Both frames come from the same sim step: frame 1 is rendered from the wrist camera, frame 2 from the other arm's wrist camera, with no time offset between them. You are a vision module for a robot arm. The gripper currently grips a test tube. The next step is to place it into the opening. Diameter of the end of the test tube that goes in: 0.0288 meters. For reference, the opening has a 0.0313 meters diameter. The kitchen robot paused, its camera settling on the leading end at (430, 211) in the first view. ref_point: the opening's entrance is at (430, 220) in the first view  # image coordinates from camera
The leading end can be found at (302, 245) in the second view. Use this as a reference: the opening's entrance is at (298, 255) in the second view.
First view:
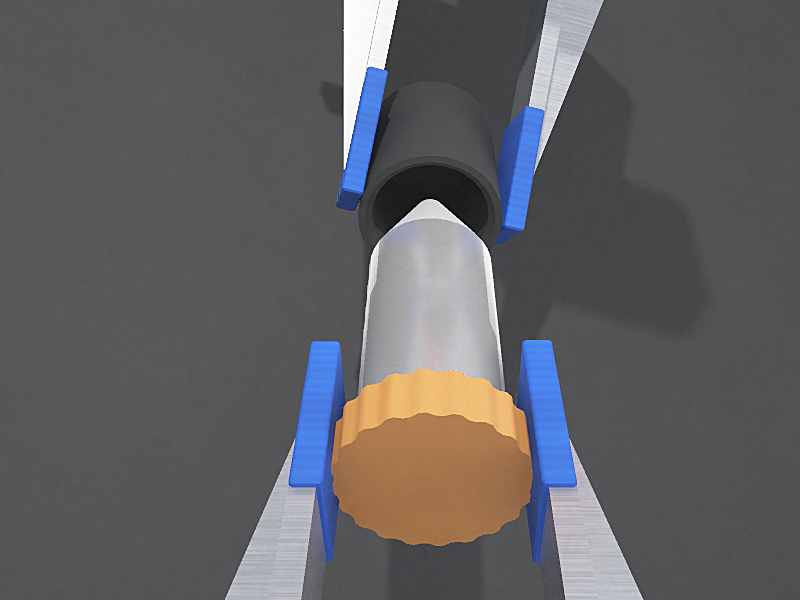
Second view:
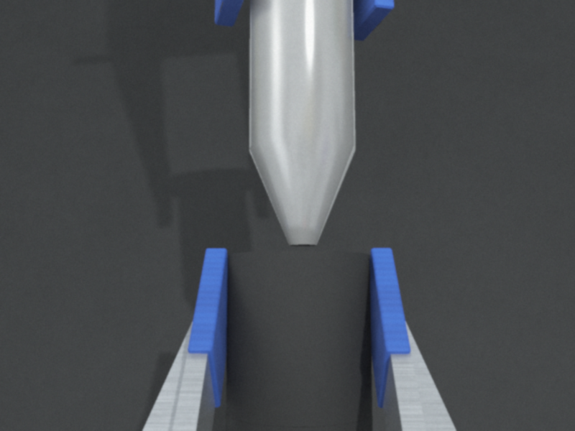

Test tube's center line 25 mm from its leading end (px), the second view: (302, 153)
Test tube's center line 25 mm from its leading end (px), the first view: (430, 267)
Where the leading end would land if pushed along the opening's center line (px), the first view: (430, 206)
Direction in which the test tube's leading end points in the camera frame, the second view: [0.00, 0.99, -0.13]
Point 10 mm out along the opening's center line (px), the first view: (430, 241)
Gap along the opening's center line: 2 mm
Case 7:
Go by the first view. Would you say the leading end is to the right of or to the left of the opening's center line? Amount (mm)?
0 mm
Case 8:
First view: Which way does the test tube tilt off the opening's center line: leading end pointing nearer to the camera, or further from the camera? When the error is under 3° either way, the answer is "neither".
neither
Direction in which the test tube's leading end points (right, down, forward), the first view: [0.02, -0.62, 0.78]
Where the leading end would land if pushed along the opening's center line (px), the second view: (302, 254)
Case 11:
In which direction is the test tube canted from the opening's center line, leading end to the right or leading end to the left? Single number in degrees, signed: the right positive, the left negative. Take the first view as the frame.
0
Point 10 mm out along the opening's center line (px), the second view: (298, 219)
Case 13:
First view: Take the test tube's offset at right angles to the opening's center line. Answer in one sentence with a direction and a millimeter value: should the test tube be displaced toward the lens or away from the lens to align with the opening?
It should be displaced 4 mm away from the lens.
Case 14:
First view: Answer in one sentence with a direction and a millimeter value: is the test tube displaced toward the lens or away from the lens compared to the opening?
It is displaced 4 mm toward the lens.
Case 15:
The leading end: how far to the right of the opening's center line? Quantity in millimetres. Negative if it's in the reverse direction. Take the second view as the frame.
1
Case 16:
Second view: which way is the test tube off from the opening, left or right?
right
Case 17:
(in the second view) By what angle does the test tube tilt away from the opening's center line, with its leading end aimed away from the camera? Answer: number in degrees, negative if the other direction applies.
0
